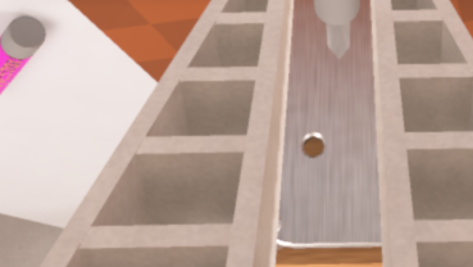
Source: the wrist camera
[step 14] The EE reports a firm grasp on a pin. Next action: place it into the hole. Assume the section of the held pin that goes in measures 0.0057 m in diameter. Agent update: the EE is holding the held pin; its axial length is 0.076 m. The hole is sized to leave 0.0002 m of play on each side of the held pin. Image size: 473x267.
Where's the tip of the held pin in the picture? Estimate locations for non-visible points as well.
(339, 57)
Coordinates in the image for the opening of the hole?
(313, 145)
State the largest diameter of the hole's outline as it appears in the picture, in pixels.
21 px
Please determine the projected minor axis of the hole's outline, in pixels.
20 px
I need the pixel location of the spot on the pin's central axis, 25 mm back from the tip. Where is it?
(337, 10)
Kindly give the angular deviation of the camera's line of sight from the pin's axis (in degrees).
26°
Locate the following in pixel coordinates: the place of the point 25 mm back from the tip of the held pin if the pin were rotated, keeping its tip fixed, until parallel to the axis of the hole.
(337, 10)
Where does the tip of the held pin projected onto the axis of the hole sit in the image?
(307, 98)
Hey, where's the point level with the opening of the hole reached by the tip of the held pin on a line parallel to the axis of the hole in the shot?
(341, 108)
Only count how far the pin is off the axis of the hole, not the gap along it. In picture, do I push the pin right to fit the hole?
No
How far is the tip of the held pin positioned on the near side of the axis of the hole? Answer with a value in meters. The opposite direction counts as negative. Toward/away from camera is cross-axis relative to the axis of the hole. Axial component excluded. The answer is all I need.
-0.0103
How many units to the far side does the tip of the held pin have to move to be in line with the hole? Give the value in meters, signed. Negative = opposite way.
-0.0103
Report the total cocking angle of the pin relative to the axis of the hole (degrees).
0°
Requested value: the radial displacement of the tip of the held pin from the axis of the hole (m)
0.0137 m
